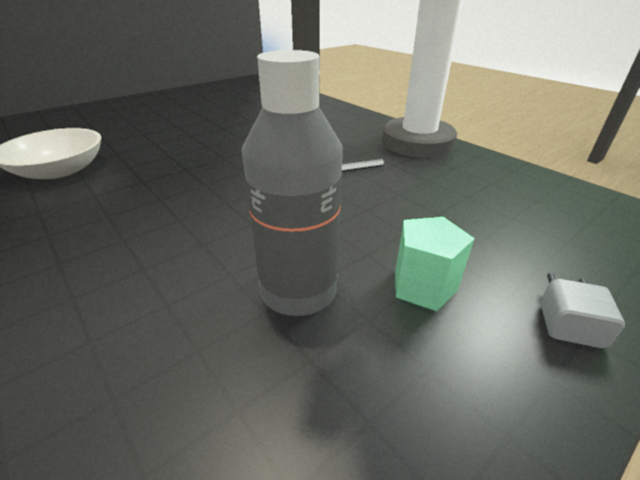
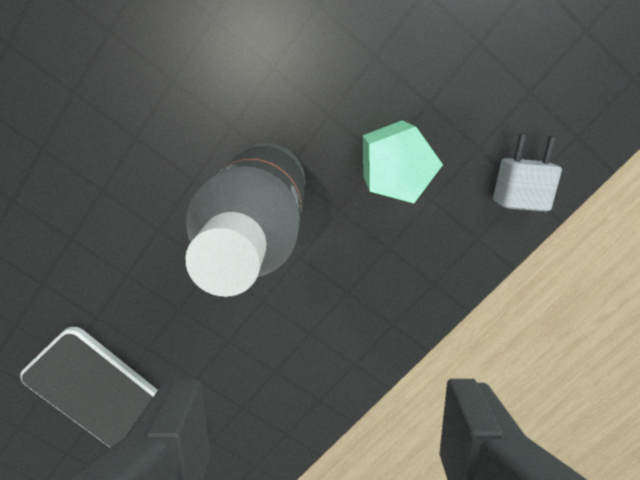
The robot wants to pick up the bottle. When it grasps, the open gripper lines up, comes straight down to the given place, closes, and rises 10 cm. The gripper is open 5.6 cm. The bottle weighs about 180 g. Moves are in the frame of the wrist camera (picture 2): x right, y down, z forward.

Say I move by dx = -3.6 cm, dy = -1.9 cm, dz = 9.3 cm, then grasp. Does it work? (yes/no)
no
